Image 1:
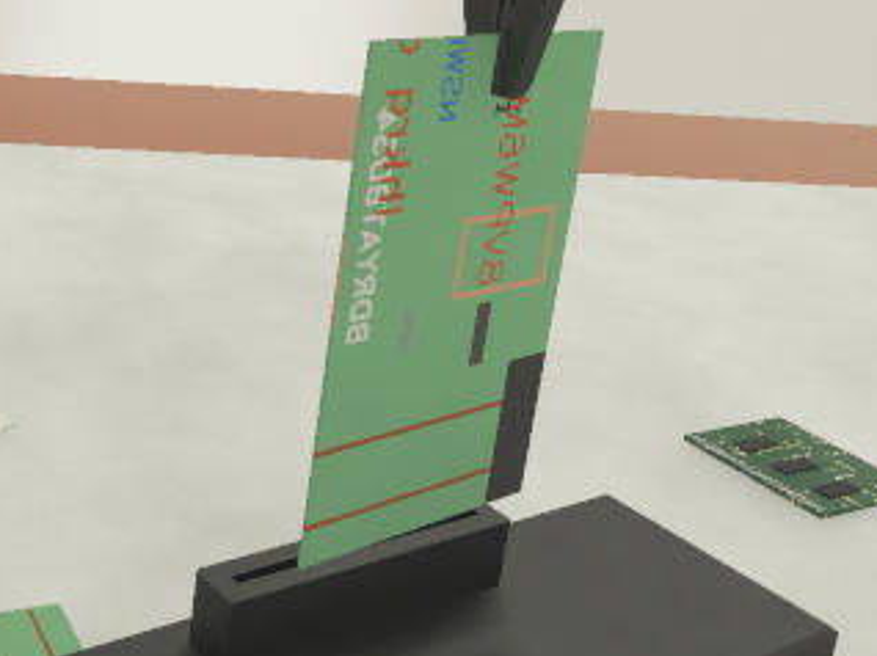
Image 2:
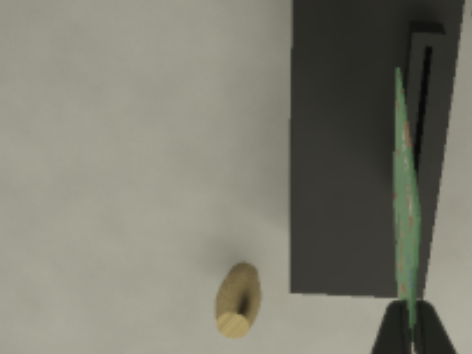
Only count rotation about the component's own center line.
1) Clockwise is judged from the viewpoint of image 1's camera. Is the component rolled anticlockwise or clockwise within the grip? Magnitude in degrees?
0 degrees

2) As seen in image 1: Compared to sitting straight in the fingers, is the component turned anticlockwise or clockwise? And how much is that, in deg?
0 degrees

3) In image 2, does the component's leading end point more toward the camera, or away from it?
away

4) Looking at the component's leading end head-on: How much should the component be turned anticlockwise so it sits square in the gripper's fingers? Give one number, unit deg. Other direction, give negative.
0

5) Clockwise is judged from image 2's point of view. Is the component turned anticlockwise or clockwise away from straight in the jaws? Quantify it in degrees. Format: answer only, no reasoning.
0 degrees
